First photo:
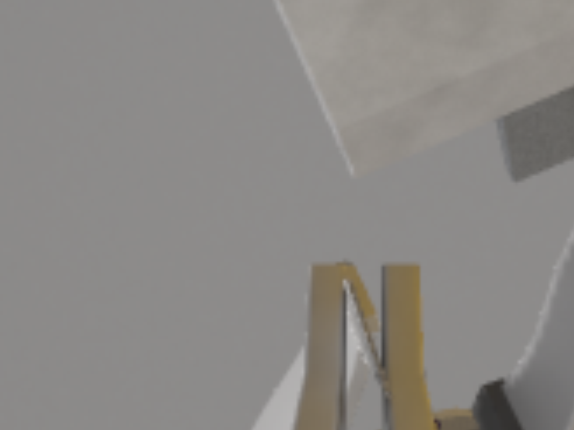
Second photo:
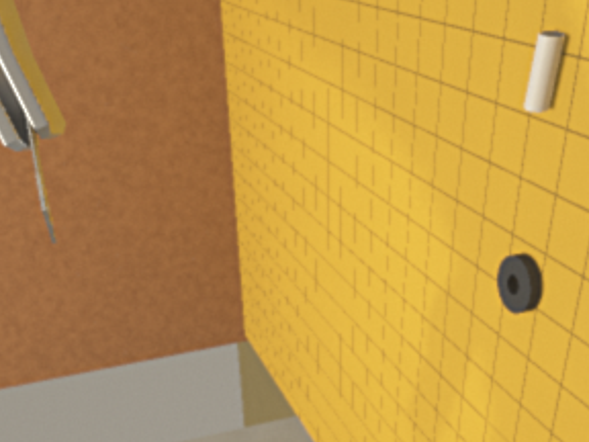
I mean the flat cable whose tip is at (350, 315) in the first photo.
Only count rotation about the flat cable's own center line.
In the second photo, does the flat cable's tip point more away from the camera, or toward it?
toward
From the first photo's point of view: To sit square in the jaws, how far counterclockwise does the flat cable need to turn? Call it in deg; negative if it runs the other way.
-20
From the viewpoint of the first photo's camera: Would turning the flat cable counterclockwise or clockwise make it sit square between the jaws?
clockwise
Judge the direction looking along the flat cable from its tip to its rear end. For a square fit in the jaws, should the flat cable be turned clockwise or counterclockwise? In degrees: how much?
20° counterclockwise
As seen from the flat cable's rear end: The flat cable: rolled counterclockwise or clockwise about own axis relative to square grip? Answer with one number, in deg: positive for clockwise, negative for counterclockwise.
-20
